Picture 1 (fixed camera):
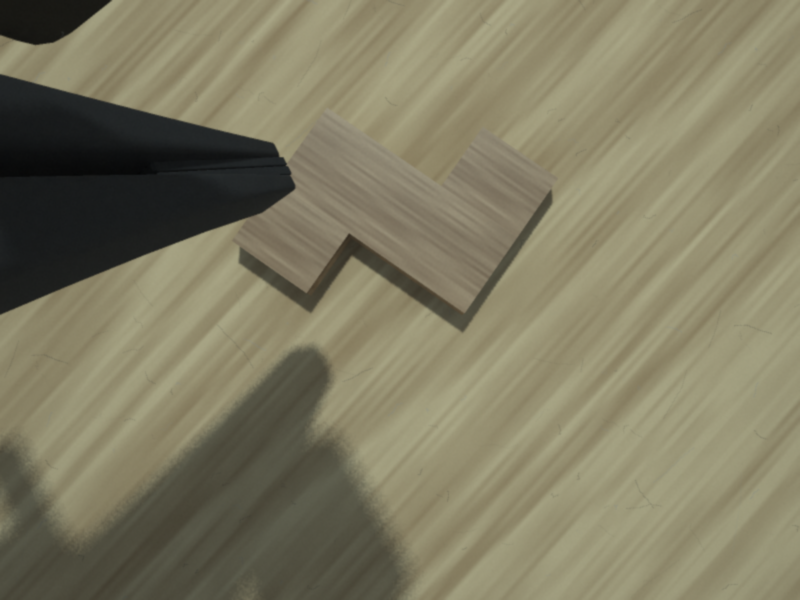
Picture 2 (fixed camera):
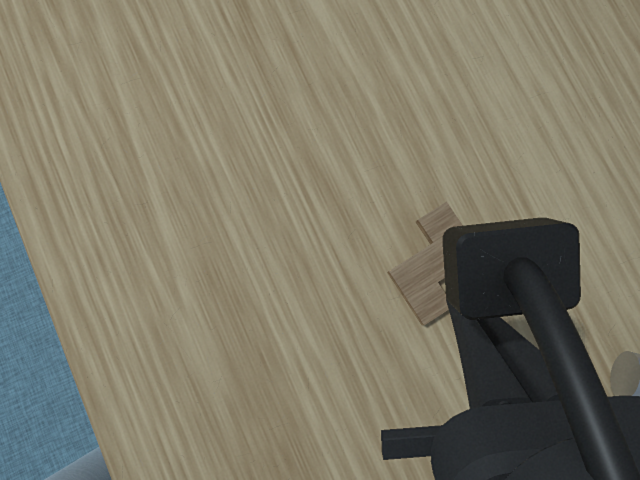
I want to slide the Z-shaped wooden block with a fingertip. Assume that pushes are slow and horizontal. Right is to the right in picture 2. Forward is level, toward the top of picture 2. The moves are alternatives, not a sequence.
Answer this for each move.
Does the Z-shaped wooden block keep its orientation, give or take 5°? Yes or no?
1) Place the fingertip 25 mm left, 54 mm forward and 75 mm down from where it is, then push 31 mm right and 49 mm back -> No
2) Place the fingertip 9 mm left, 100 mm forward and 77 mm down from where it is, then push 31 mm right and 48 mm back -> No
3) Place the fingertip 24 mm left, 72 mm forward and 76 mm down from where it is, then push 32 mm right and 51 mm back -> Yes
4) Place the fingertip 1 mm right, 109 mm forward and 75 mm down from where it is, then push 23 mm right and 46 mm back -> No
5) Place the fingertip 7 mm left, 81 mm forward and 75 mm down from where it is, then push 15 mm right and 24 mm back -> No
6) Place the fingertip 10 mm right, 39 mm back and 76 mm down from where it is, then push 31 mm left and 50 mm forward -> No
